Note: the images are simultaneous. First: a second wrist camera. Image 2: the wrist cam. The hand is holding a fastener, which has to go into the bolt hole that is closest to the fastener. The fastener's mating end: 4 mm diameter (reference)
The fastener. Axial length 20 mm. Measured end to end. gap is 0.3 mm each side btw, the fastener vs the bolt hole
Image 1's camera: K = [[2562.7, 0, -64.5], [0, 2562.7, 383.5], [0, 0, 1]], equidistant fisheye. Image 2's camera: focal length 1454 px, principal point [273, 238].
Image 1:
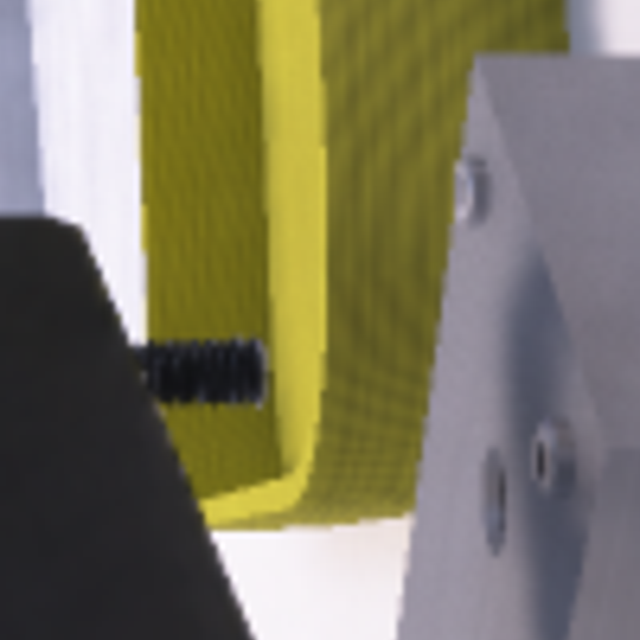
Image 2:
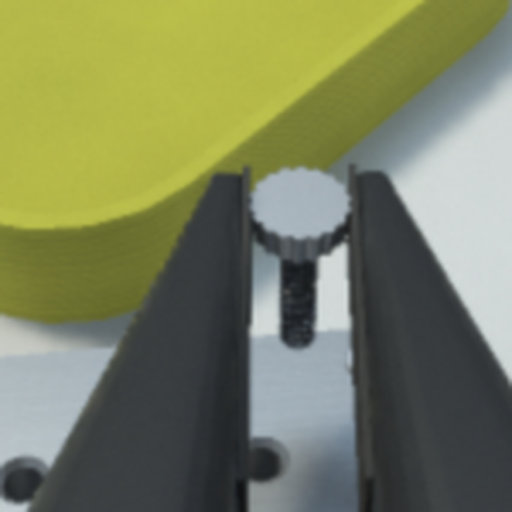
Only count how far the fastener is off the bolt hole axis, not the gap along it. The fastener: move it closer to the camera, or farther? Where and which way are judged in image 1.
Closer
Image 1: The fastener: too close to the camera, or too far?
Too far
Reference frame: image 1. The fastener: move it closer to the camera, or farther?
Closer
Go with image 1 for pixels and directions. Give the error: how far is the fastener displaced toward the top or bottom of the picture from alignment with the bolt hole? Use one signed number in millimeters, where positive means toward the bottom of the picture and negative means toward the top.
-8 mm
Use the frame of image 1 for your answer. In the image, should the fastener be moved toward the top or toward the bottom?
Bottom
